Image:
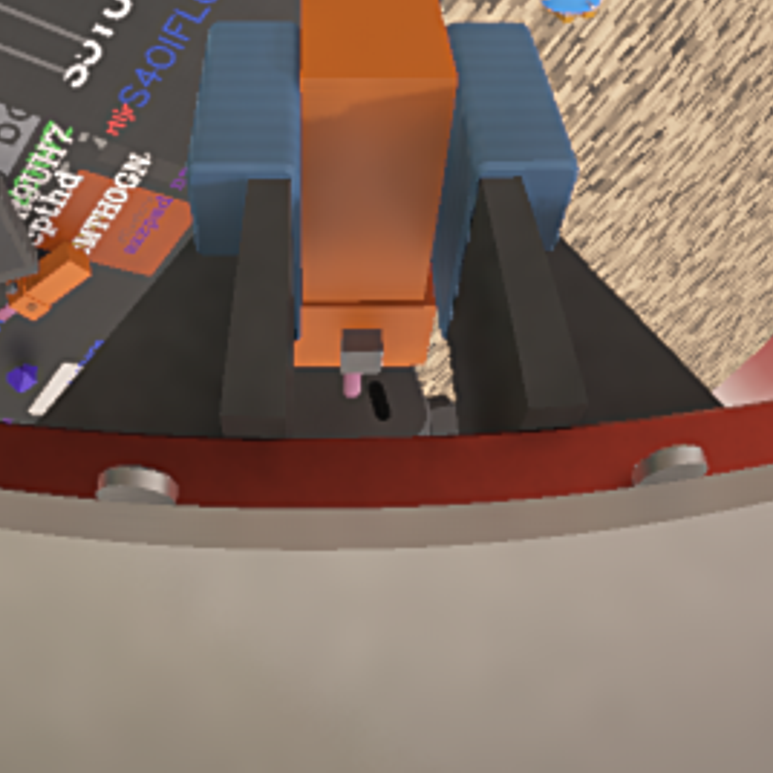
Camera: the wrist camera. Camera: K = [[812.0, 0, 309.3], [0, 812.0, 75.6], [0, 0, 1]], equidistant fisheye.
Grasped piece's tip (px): [350, 376]
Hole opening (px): [379, 400]
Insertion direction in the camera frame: [0.00, 0.80, 0.60]
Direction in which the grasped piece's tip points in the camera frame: [0.00, 0.80, 0.60]
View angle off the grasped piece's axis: 32°
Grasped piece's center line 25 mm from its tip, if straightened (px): [357, 277]
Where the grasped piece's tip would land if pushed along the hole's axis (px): [348, 408]

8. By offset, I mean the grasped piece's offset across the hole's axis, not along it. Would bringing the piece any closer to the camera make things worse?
Yes

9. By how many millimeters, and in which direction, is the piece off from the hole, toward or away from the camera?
2.0 mm toward the camera

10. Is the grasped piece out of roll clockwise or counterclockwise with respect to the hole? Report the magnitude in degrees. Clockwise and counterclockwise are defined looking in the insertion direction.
11° clockwise

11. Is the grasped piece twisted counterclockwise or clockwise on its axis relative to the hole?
Clockwise

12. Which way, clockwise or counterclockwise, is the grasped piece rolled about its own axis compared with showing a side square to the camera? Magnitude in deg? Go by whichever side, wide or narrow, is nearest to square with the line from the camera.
5° counterclockwise

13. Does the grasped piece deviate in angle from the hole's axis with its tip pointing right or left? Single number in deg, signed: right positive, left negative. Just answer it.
0

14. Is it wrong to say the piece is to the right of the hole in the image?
Yes

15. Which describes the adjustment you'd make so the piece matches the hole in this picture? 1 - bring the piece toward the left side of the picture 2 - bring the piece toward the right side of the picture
2
